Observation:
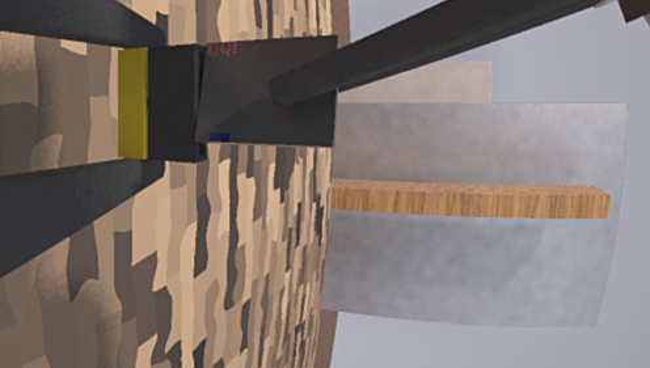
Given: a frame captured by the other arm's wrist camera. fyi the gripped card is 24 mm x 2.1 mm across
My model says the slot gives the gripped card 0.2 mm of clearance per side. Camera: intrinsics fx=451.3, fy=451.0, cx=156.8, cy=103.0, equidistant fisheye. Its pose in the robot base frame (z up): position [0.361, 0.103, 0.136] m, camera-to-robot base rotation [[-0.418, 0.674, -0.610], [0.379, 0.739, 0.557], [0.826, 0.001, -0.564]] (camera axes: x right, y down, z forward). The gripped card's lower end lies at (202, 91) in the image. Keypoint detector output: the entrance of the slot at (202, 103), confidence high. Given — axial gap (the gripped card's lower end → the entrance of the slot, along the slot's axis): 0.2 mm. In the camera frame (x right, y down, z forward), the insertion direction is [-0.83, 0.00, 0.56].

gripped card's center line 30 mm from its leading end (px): (328, 90)
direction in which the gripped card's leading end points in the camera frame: [-0.82, 0.00, 0.57]
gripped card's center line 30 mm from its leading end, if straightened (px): (328, 90)
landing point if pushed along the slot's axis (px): (202, 91)
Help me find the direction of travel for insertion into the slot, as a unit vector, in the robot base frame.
[0.00, 0.00, -1.00]
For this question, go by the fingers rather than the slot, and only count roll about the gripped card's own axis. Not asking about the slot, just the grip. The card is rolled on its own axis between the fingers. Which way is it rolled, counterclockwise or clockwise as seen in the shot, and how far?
Clockwise, 15°
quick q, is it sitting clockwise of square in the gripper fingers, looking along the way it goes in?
yes
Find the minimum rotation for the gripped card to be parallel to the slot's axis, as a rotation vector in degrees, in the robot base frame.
[0, 0, 0]
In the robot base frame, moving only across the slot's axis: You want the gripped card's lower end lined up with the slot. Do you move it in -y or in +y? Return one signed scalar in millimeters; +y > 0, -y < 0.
2.0
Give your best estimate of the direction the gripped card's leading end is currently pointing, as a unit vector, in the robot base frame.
[0.00, 0.00, -1.00]
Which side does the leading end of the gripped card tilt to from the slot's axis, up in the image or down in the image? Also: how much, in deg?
0°
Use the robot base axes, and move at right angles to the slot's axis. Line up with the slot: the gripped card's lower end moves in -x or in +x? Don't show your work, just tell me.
+x
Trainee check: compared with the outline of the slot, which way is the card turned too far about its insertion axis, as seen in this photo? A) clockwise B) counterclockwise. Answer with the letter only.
A
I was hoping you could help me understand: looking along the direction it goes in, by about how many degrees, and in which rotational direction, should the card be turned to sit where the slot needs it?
15° counterclockwise
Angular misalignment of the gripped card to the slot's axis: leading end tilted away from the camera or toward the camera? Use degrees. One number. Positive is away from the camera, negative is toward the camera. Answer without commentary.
0
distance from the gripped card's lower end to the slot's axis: 2.7 mm
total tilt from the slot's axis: 0°
